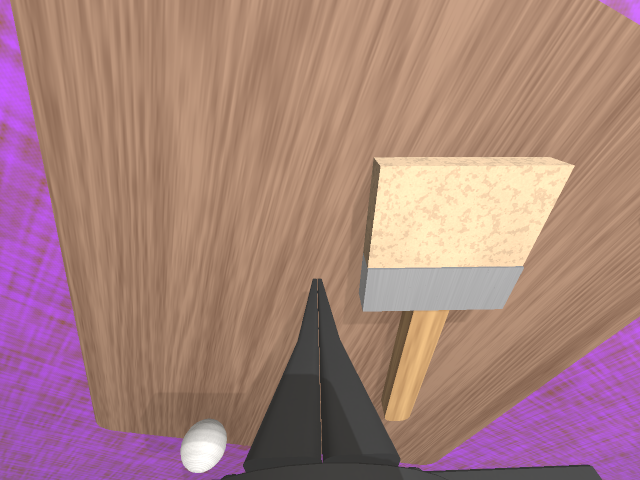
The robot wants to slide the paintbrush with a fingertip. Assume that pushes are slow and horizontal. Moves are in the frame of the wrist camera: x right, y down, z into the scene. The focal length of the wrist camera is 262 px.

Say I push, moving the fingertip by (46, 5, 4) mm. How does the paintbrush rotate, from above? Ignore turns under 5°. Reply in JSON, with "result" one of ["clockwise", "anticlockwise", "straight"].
{"result": "straight"}
